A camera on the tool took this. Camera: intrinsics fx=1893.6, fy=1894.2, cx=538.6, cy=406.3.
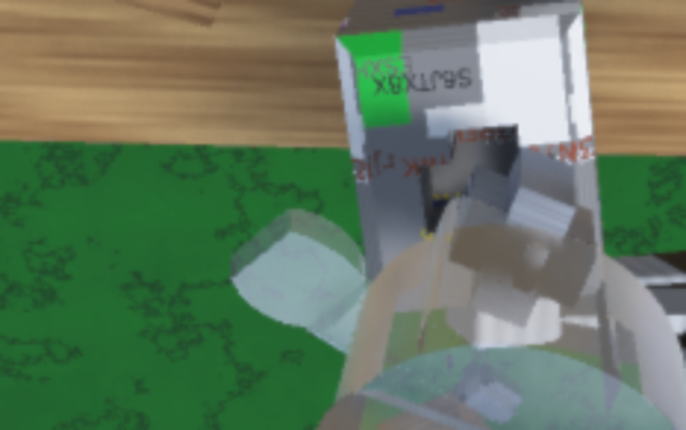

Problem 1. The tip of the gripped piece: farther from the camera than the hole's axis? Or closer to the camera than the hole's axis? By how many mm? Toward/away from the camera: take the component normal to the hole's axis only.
1 mm closer
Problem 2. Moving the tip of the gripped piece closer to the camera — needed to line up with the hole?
No
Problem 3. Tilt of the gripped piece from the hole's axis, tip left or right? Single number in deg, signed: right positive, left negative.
-1
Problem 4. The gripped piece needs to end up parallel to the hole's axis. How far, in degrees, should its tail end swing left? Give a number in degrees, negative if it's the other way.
1
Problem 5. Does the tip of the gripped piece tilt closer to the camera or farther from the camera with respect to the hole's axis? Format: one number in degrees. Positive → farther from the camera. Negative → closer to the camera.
0
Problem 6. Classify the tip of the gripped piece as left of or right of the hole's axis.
Right
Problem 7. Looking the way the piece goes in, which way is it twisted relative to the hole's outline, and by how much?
Clockwise, 28°
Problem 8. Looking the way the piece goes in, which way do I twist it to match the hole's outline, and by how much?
Counterclockwise, 28°
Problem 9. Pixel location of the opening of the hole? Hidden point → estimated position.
(490, 194)
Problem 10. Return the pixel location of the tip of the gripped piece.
(523, 210)
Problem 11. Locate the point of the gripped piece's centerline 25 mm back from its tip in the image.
(521, 288)
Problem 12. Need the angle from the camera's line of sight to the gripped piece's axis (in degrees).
16
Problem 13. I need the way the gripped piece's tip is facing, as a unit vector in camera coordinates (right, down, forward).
[0.00, -0.38, 0.93]
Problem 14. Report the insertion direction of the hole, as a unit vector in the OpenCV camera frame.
[0.01, -0.38, 0.93]
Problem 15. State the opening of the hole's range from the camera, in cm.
20.6 cm
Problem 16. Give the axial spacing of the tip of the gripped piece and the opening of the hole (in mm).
10
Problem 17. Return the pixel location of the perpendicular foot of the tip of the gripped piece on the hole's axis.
(486, 221)
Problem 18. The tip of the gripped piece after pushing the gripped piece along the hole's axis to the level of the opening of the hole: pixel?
(525, 184)
